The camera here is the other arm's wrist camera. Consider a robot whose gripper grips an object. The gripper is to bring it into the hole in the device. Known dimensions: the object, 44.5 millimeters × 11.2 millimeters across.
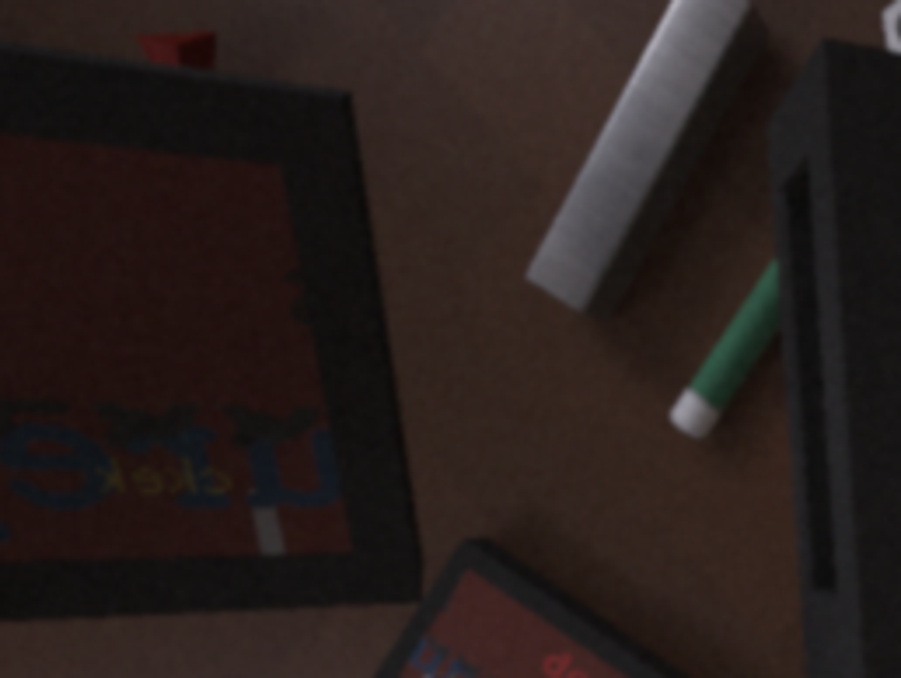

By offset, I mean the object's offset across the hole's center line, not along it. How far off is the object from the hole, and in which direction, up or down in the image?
1 mm up

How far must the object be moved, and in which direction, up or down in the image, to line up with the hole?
1 mm down

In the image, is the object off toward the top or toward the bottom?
Top

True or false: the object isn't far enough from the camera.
True

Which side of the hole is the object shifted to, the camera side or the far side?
The camera side, 4 mm.
